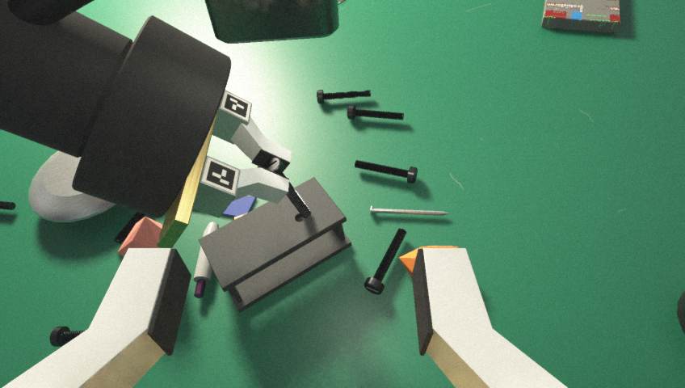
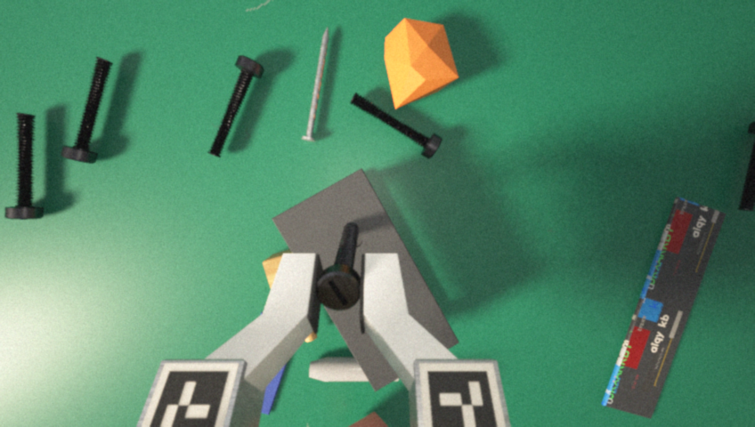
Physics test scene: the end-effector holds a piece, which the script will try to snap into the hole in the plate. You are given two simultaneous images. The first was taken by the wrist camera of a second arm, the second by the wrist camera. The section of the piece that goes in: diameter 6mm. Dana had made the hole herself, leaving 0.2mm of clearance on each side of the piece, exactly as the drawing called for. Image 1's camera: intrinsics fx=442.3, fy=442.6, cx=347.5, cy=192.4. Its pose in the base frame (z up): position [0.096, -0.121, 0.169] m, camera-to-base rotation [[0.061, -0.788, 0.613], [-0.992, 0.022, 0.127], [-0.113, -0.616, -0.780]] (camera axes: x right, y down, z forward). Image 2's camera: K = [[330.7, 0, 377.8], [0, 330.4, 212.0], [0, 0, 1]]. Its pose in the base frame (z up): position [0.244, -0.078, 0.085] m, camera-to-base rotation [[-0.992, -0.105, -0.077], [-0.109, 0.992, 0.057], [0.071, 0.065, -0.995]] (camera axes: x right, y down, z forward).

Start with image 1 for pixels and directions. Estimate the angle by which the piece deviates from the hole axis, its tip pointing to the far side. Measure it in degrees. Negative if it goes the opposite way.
-8
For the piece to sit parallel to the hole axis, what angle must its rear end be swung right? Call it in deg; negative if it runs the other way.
13
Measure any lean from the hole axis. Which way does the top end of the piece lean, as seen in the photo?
Left
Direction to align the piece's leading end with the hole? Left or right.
left
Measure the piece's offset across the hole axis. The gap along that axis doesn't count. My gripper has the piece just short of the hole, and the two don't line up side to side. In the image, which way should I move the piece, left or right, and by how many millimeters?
Left, 4.4 mm
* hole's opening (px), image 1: (300, 217)
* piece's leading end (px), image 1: (306, 214)
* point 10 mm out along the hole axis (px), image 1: (296, 207)
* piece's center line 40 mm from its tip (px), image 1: (274, 169)
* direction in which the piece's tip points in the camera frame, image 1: [0.37, 0.62, 0.69]
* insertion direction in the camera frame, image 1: [0.11, 0.62, 0.78]
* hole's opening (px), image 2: (354, 239)
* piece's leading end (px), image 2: (351, 229)
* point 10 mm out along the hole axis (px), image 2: (354, 244)
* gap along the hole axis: 0.9 mm
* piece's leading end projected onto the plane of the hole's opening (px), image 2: (351, 228)
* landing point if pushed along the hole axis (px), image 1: (307, 215)
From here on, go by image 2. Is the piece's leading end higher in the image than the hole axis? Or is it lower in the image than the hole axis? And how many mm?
higher, 4.3 mm
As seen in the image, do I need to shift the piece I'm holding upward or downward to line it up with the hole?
downward
